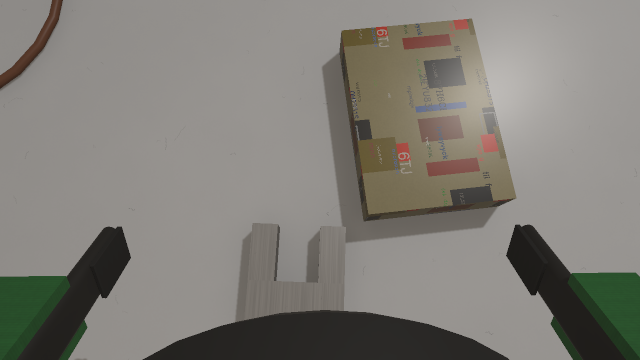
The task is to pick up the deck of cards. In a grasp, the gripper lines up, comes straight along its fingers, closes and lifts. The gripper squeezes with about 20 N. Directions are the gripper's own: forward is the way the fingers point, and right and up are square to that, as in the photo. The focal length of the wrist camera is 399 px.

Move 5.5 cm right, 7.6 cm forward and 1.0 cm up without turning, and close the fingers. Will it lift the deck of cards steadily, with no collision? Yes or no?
No

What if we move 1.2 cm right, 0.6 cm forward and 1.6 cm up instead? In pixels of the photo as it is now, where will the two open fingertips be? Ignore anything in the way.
(166, 182) and (557, 181)

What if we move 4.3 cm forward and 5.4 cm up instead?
(143, 13) and (491, 13)

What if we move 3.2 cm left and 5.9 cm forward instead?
(108, 150) and (371, 149)

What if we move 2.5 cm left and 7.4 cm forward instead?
(139, 137) and (383, 136)

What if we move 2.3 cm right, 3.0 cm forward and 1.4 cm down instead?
(233, 220) and (528, 218)

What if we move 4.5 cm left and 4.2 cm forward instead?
(50, 170) and (340, 169)
